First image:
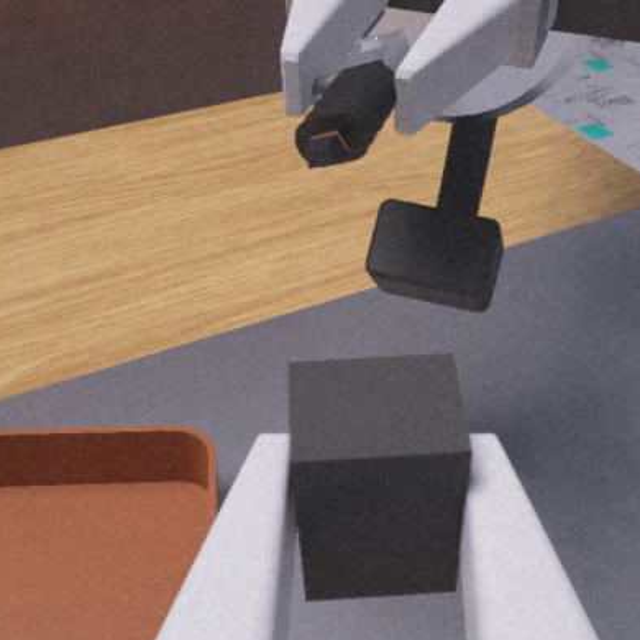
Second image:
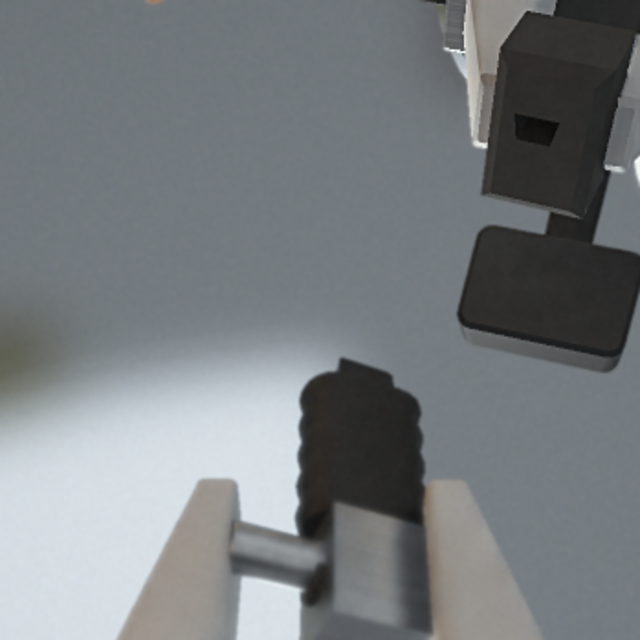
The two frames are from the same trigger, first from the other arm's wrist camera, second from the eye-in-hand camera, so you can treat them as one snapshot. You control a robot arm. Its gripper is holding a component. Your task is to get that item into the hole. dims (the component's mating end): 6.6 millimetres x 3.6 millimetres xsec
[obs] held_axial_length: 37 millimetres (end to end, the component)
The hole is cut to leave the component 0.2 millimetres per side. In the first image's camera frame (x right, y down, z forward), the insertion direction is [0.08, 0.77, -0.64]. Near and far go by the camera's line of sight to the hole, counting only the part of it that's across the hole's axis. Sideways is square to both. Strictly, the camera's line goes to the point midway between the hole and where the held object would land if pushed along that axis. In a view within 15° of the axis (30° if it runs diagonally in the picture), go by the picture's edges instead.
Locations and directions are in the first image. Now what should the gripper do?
Tilt the component's tail end 23° left, pivoting on its leading end. Turn it 22° counterclockwise, as seen from its tail end. Shift the component 2.5 mm right and 1.6 mm closer to the camera. Then guide it straight in.
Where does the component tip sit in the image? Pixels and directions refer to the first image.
[319, 158]
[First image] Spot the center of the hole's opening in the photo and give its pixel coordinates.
[360, 435]
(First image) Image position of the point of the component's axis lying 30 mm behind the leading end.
[376, 75]
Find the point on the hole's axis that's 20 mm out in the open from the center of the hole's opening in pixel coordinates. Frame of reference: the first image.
[350, 324]
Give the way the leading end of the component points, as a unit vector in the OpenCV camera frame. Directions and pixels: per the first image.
[-0.31, 0.73, -0.61]
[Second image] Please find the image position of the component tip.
[359, 373]
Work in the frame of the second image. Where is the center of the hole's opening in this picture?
[534, 130]
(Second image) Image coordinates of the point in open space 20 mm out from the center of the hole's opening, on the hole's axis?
[495, 196]
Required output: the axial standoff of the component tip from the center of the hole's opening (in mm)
64.6 mm
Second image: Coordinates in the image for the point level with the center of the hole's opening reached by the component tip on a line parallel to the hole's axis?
[520, 116]
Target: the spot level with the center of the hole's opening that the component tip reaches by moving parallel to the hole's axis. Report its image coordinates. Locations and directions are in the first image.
[340, 446]
